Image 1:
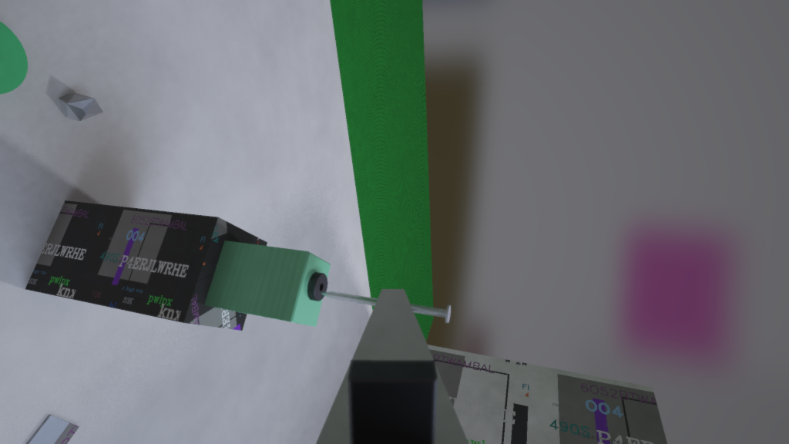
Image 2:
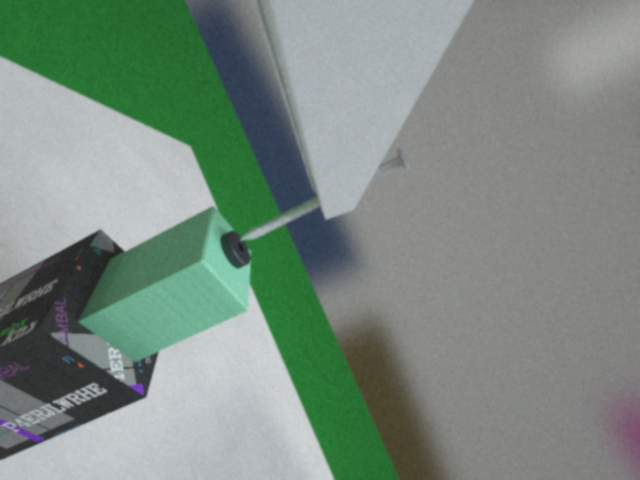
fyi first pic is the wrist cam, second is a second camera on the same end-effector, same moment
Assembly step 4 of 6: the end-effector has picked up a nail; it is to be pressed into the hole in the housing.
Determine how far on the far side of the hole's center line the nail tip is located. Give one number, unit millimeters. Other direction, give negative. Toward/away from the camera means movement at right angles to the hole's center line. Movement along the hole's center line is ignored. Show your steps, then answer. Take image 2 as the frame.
Image 2: tip at (240, 240), hole at (240, 247)
Image 1: tip at (321, 293), hole at (321, 287)
Let g be the gap along the axis, d the offset away from image 2's camera, and s the offset downward in image 2
s ≈ -2.4 mm
In image 2 it looks 1.1 mm out along the axis: 0.93 g + 0.36 d = 1.1
In image 1 it looks 3.0 mm across the axis (down is positive): -0.8 d + 0.6 s = 3.0
Solving: g = 3.3 mm, d = -5.5 mm
Answer: -5.5
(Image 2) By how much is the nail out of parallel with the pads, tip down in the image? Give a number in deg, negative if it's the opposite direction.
0
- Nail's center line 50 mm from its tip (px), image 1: (416, 308)
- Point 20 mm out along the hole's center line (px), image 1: (356, 292)
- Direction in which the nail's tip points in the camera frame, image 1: [-0.95, -0.09, 0.30]
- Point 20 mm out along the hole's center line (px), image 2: (285, 225)
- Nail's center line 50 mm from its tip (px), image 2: (362, 179)
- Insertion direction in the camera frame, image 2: [-0.89, 0.42, 0.17]
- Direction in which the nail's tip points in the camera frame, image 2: [-0.89, 0.42, 0.17]
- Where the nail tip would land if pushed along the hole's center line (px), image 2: (232, 243)
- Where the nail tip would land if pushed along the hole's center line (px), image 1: (315, 292)
